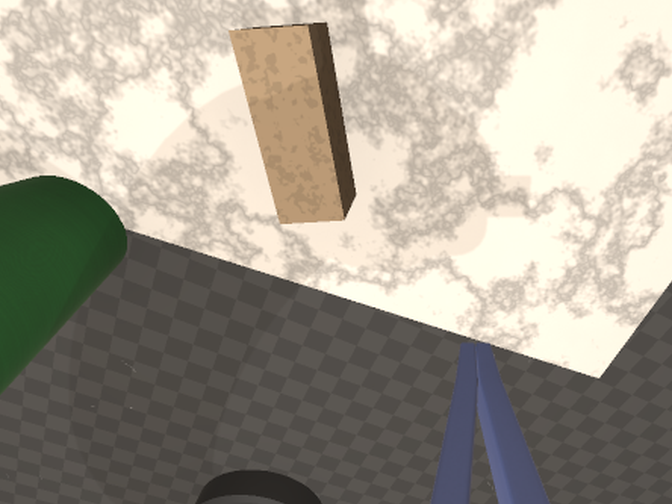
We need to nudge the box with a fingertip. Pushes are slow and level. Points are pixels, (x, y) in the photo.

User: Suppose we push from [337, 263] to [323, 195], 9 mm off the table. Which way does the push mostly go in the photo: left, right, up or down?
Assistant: up

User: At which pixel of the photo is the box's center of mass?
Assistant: [302, 126]

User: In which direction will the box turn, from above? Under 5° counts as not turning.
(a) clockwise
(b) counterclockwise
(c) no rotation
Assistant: c
